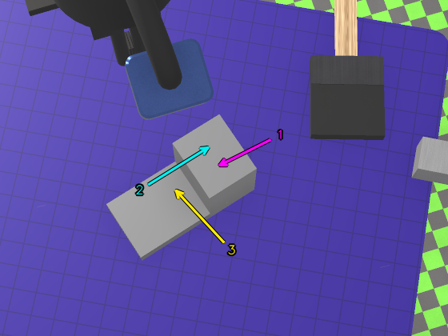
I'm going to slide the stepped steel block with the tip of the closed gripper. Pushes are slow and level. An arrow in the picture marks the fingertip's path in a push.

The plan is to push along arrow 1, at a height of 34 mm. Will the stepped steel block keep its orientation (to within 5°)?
Yes.
